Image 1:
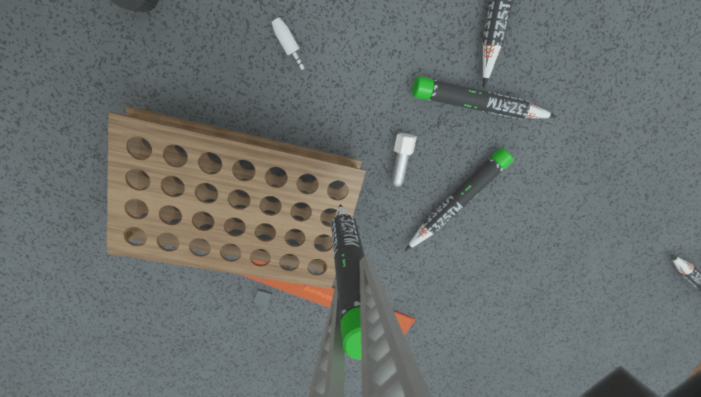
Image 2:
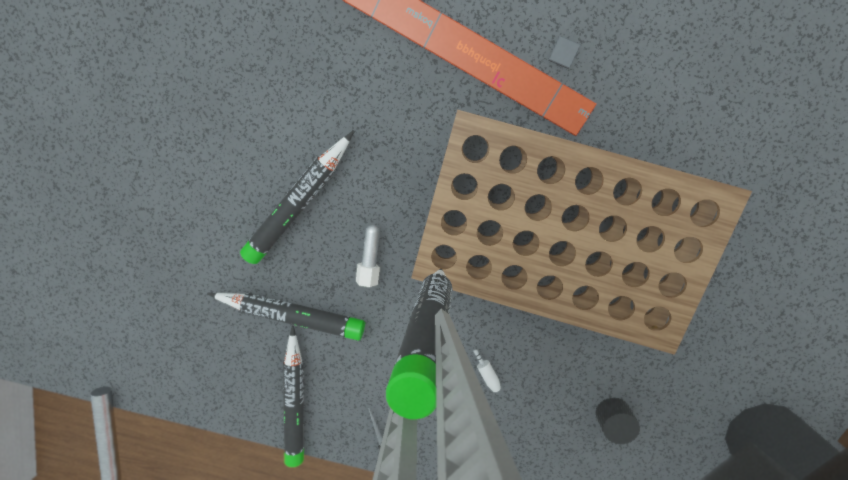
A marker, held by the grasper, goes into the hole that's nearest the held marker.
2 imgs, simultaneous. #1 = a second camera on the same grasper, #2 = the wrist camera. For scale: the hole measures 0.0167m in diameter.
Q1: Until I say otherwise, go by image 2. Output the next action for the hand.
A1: It's lined up and straight, so guide it straight in.
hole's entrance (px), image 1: (337, 190)
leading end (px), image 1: (340, 205)
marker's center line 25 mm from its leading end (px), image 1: (343, 221)
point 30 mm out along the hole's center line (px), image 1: (340, 206)
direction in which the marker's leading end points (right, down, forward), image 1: [-0.10, -0.40, 0.91]
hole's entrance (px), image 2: (443, 257)
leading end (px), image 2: (441, 269)
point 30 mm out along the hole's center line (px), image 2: (440, 271)
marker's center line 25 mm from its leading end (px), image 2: (437, 284)
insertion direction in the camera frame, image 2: [0.10, -0.24, 0.96]
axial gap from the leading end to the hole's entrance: 28 mm
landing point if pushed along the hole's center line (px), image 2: (443, 257)
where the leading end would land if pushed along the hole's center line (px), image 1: (337, 190)
